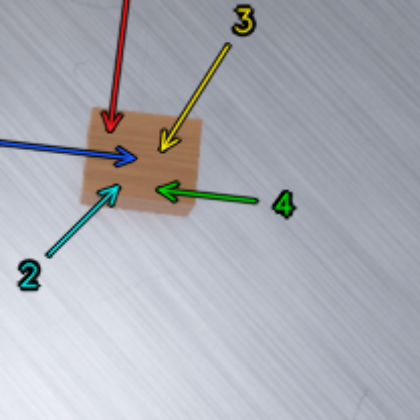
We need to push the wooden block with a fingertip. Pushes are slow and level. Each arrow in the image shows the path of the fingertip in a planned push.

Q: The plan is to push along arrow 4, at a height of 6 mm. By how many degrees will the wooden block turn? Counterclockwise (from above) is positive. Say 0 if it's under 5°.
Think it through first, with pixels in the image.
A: The push goes from (255, 201) to (159, 190).
In the image, it goes mostly left.
The center of mass is at (140, 162).
The push's line passes below the center of mass.
Pushing left, below the center of mass, turns it clockwise.
Answer: -20
